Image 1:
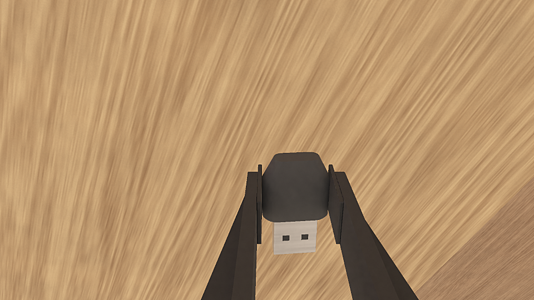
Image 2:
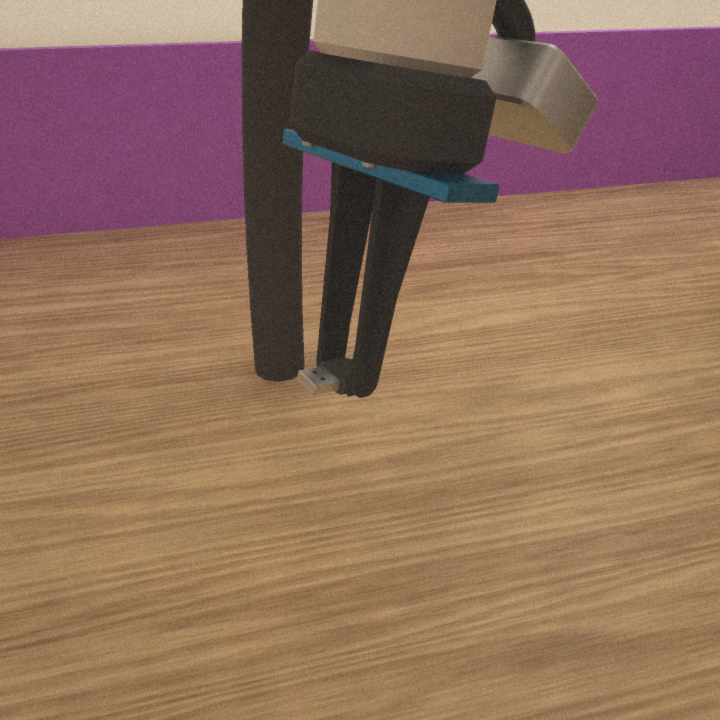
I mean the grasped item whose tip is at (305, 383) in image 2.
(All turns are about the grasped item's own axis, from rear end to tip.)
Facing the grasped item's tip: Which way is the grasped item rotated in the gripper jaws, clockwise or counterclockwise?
Clockwise

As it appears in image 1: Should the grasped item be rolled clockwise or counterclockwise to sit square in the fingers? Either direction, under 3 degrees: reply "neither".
Clockwise

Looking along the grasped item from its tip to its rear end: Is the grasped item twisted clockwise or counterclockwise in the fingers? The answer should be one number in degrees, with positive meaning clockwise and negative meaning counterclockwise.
6
